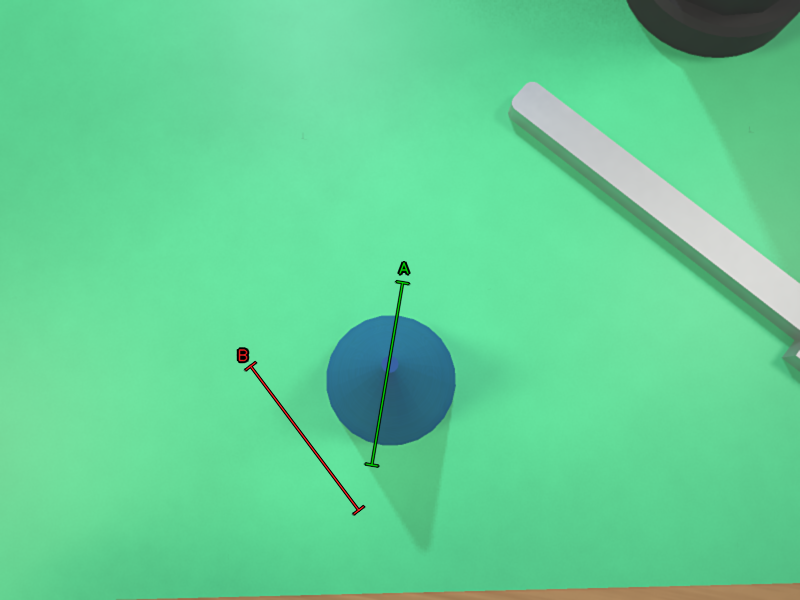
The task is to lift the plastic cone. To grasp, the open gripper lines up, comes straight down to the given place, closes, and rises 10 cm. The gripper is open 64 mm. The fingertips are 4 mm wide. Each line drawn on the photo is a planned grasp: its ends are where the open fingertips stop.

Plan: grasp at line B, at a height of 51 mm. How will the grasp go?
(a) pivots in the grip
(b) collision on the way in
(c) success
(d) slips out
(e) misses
e

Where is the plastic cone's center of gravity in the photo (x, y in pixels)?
(390, 375)
